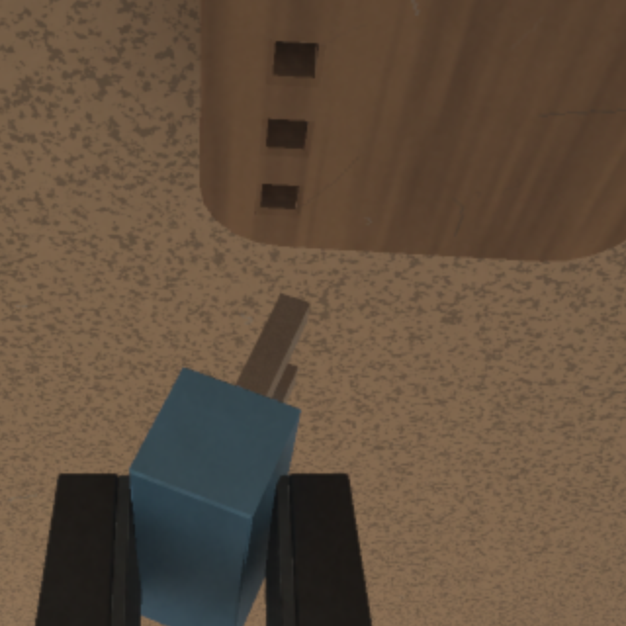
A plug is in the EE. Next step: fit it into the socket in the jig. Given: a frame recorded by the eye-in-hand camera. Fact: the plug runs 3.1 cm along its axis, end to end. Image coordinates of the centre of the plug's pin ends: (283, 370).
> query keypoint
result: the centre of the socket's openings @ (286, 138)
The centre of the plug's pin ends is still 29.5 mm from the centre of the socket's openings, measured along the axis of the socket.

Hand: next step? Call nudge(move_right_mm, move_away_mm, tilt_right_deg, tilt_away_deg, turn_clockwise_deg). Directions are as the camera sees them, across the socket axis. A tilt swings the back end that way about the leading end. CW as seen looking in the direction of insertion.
nudge(-0.9, -7.9, 19, 8, 0)
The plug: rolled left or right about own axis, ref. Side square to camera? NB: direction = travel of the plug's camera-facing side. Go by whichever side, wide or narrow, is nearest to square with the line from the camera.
left
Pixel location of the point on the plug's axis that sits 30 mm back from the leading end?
(189, 569)
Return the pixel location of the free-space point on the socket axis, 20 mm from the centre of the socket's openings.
(280, 269)
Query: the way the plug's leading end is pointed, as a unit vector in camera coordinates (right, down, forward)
[0.39, -0.82, 0.42]
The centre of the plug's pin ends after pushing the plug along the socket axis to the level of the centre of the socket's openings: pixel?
(291, 181)
